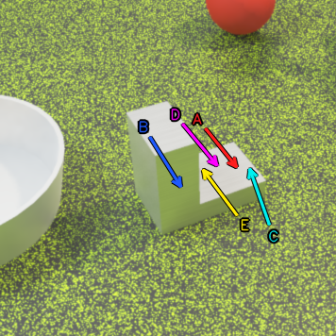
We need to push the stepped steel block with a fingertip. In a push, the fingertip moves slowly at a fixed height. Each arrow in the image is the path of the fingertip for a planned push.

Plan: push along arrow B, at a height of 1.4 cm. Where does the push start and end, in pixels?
From [150, 137] to [180, 185]

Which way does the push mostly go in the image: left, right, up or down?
down

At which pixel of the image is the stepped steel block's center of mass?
[181, 172]

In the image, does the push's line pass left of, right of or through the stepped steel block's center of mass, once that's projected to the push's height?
Through it

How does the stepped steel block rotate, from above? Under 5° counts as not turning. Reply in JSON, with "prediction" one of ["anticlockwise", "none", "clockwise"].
{"prediction": "none"}
